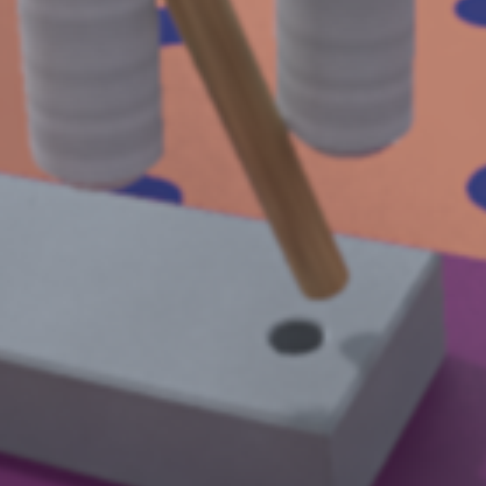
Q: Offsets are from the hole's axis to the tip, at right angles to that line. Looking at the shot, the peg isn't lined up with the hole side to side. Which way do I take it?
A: Left
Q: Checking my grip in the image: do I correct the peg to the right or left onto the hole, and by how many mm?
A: Left, 3.3 mm
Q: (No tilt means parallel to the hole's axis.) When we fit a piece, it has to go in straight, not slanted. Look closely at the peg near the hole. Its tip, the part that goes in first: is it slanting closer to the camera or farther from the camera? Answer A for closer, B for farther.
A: B
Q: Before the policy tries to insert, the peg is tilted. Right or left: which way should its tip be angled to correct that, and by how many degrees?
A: Left, 13 degrees
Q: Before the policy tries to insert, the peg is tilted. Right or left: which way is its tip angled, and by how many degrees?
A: Right, 13 degrees
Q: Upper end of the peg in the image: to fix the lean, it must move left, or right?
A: right
